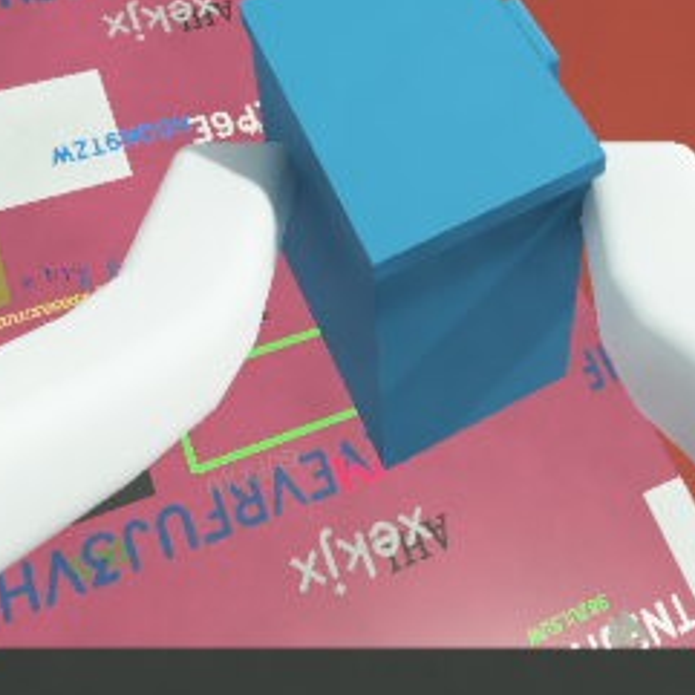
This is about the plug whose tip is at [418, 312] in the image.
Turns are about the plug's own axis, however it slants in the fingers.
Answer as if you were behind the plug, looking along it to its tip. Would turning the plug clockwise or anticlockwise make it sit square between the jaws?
Clockwise

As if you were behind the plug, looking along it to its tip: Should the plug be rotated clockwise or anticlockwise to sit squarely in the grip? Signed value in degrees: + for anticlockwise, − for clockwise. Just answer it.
-28

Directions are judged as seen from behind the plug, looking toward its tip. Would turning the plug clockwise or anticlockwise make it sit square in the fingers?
Clockwise

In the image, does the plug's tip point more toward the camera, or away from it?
Away

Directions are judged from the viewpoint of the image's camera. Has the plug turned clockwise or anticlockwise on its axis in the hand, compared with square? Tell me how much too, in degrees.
Anticlockwise, 28°
